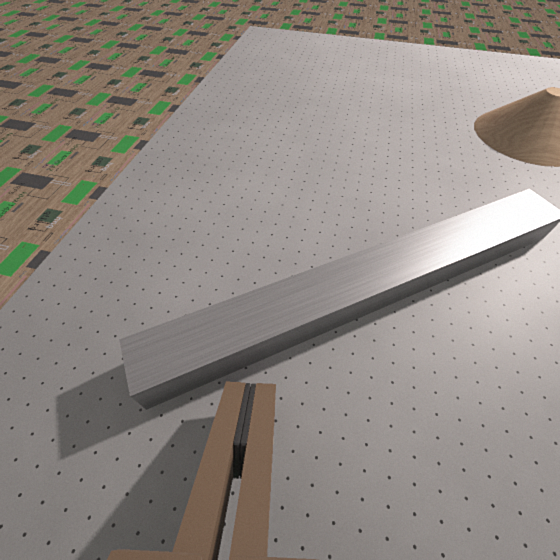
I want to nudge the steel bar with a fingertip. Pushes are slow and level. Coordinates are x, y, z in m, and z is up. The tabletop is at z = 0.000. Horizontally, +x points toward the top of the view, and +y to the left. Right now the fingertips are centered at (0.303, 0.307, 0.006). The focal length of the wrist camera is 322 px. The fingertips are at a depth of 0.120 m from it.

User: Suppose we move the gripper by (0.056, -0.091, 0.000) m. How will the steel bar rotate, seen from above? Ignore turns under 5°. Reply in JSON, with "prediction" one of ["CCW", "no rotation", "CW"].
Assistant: {"prediction": "no rotation"}

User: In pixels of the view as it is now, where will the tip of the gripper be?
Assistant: (447, 279)
